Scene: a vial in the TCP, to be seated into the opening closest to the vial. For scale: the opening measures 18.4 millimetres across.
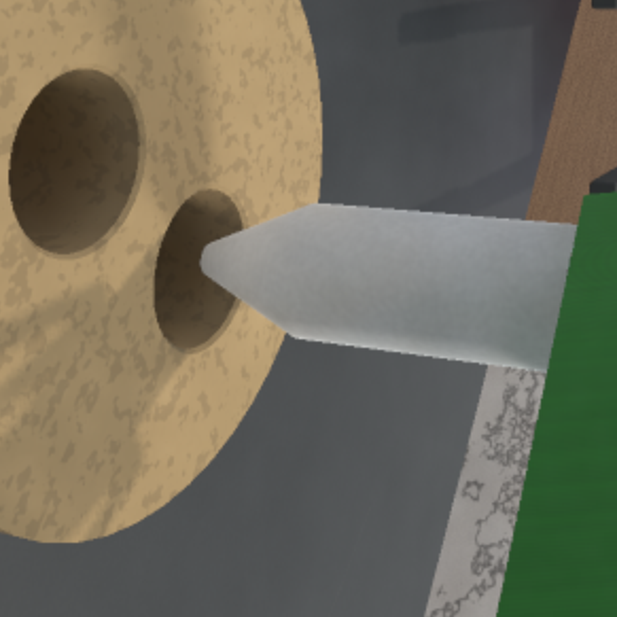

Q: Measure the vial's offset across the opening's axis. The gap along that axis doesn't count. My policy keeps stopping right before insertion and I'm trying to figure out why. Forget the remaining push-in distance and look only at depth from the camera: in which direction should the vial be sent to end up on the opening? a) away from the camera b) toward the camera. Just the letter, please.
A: a
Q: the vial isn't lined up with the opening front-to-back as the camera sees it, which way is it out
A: forward, toward the camera
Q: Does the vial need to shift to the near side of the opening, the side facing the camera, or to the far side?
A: far
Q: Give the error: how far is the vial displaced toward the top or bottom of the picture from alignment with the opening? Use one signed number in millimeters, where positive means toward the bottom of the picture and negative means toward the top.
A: -1 mm
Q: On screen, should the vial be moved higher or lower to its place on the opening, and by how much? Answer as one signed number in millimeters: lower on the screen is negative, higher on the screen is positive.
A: -1 mm
